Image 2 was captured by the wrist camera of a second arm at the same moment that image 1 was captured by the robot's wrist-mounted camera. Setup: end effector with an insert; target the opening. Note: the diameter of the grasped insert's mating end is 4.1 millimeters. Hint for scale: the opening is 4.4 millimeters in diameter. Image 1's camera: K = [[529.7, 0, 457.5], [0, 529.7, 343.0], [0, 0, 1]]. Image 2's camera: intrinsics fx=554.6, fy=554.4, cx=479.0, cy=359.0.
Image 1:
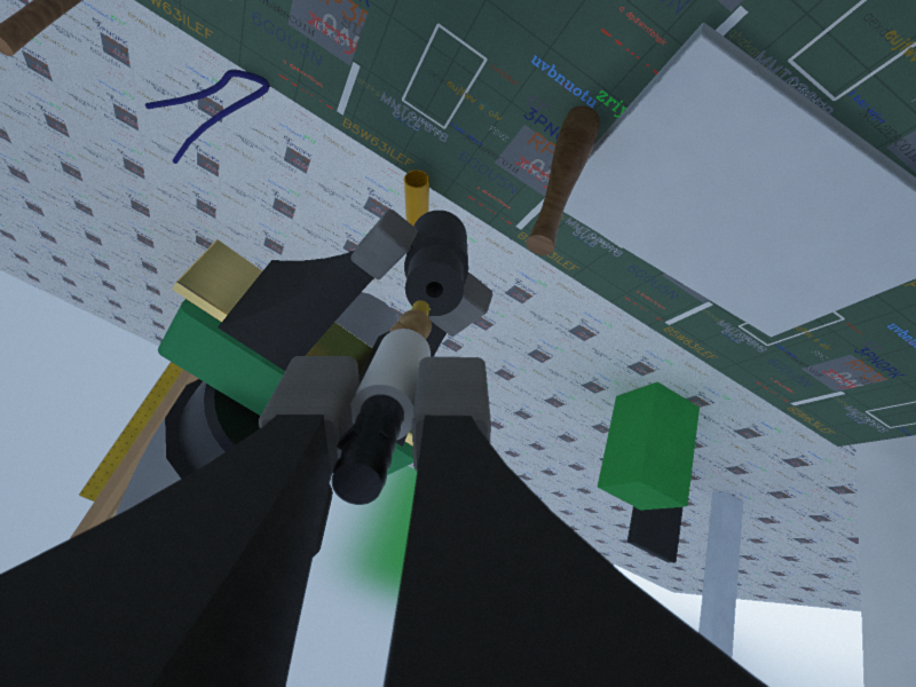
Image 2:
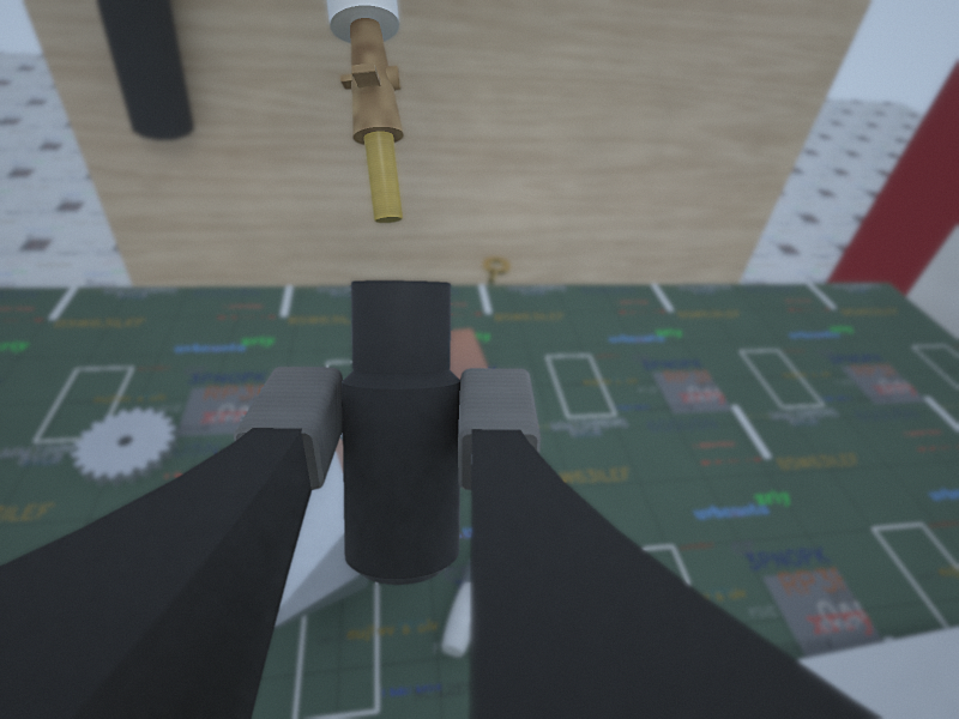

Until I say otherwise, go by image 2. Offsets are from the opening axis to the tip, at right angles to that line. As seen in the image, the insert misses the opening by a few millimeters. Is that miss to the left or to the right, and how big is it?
To the left, 1.8 mm
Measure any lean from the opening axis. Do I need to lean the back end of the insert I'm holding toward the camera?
Yes.
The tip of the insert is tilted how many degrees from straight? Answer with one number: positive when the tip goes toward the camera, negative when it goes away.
+5°
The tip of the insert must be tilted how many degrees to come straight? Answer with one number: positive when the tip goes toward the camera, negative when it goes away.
-5°
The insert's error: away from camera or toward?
Toward the camera.
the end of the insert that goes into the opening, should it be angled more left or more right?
left
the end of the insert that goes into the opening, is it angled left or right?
right
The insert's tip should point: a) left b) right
a
